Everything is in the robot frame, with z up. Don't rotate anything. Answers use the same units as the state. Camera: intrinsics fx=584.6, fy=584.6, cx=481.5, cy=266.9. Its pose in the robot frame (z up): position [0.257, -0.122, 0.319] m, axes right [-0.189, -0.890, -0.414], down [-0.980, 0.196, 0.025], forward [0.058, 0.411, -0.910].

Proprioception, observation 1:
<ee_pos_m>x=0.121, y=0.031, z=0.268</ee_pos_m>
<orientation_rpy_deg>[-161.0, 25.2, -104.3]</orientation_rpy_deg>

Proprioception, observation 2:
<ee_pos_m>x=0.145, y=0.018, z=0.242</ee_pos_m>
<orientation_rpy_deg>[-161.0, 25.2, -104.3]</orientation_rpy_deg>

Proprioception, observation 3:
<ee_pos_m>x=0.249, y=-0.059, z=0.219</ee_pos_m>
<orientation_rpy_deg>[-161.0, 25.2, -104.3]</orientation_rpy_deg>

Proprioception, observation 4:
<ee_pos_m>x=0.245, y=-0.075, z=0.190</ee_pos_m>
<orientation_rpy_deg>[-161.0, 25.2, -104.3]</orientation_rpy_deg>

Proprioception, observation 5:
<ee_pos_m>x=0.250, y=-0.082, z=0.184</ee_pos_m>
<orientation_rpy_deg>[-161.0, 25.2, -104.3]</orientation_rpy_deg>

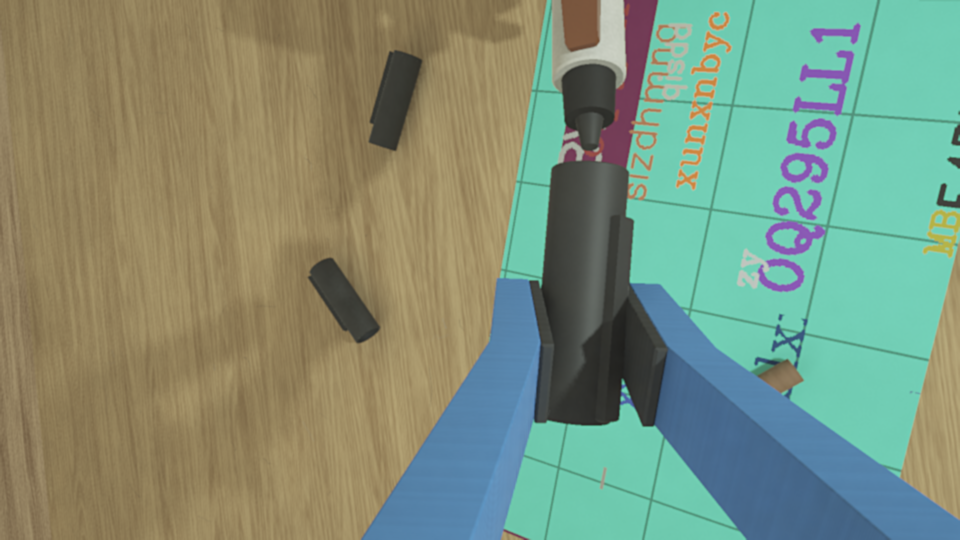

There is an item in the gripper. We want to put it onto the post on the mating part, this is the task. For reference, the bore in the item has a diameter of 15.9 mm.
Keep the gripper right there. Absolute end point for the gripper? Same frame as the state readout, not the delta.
x=0.250, y=-0.082, z=0.184

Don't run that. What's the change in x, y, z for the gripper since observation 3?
x=0.001, y=-0.023, z=-0.035

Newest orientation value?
[-161.0, 25.2, -104.3]

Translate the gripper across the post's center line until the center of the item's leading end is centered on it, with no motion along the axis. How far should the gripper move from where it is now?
x=-0.004, y=0.004, z=-0.014
